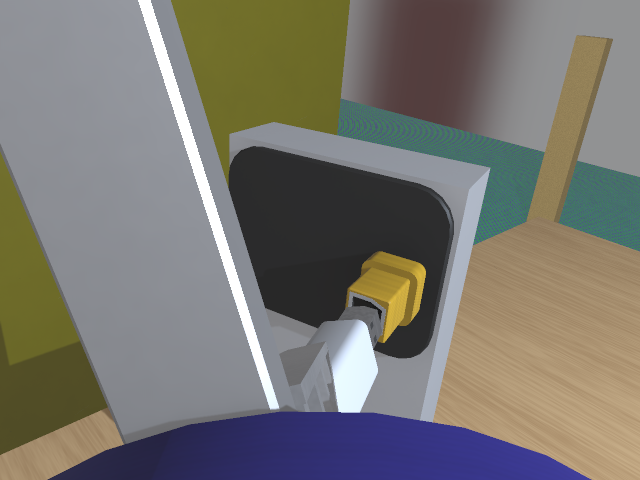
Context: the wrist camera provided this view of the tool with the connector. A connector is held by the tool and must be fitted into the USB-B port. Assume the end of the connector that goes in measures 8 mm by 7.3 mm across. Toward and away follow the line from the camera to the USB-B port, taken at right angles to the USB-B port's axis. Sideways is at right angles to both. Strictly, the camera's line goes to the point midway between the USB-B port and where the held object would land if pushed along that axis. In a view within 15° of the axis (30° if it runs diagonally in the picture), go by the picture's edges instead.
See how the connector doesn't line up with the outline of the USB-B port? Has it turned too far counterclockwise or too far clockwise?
counterclockwise

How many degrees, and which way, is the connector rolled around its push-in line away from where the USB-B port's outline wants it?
21° counterclockwise.

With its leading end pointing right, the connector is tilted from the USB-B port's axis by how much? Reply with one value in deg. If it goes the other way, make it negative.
-6

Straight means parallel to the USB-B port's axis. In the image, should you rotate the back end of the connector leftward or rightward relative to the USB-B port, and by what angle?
Leftward, 6°

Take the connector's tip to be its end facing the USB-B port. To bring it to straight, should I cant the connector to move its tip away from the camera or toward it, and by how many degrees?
Tip toward the camera, 5°
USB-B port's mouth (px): (365, 316)
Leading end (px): (365, 320)
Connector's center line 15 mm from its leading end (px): (345, 355)
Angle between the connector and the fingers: 21°
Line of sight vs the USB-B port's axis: 38°
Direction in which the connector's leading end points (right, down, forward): [0.35, -0.35, 0.87]
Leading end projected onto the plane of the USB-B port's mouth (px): (368, 316)
